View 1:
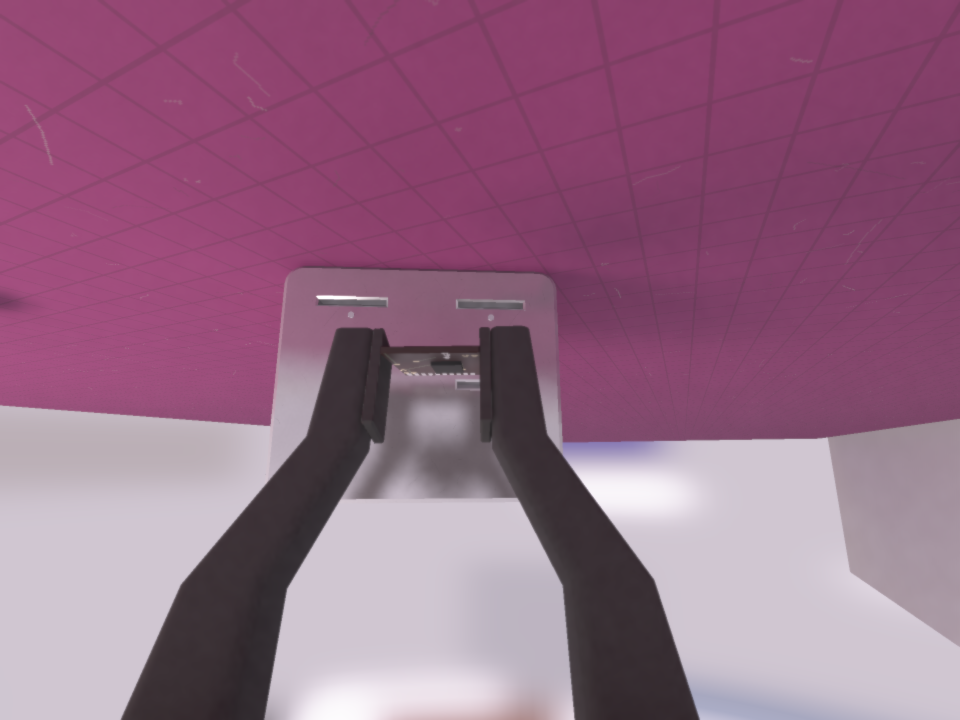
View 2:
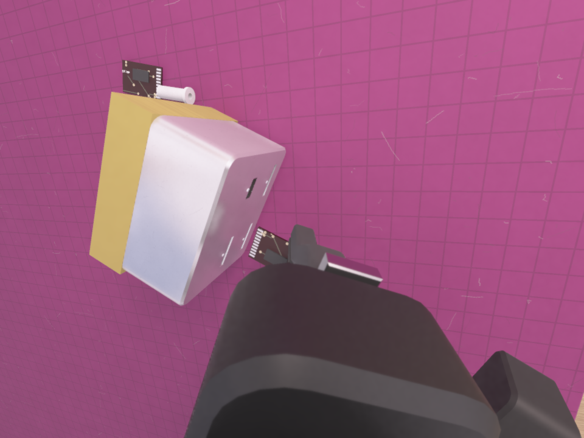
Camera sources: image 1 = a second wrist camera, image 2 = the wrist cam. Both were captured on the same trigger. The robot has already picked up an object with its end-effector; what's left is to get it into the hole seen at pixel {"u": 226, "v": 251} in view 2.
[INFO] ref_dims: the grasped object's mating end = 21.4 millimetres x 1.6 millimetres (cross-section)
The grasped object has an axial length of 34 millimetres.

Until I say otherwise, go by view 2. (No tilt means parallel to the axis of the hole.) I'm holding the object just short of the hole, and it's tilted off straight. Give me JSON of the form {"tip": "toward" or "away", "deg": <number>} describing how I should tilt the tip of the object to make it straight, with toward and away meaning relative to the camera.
{"tip": "toward", "deg": 4}
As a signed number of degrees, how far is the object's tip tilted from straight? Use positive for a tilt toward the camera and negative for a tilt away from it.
-4°
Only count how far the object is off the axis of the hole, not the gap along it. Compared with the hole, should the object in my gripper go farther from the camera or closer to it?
It should go farther from the camera.
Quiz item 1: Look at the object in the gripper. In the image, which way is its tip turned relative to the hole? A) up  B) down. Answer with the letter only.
B
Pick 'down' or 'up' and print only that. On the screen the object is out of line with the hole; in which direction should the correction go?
down
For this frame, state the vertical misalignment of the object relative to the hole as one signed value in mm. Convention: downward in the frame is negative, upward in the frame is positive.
+13.5 mm
